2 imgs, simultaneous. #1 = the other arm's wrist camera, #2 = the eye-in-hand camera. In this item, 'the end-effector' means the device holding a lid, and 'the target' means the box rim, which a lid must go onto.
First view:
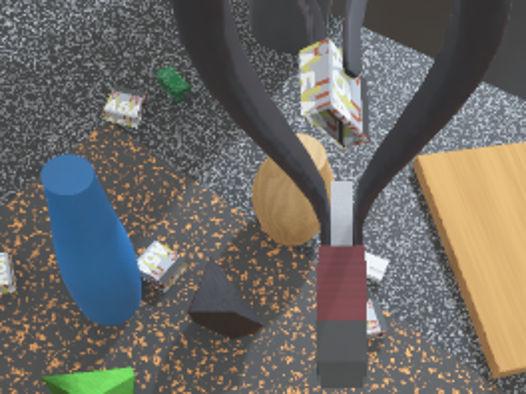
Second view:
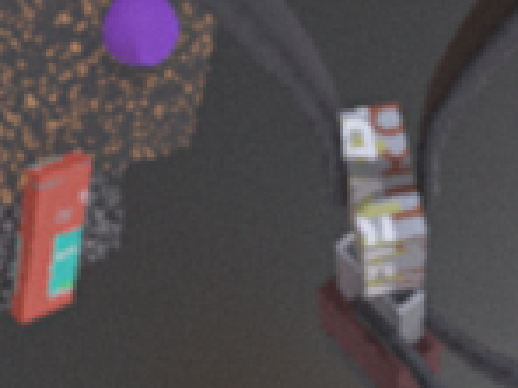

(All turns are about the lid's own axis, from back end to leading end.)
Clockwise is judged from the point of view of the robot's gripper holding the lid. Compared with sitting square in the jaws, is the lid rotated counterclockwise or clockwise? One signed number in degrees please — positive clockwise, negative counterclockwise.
-10.9
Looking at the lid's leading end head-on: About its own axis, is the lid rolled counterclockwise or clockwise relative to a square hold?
clockwise
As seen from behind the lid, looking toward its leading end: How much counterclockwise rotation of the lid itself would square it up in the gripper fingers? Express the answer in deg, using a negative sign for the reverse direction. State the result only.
-10.9
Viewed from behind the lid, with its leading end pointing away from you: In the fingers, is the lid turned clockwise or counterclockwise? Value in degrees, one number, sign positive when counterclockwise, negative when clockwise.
10.9
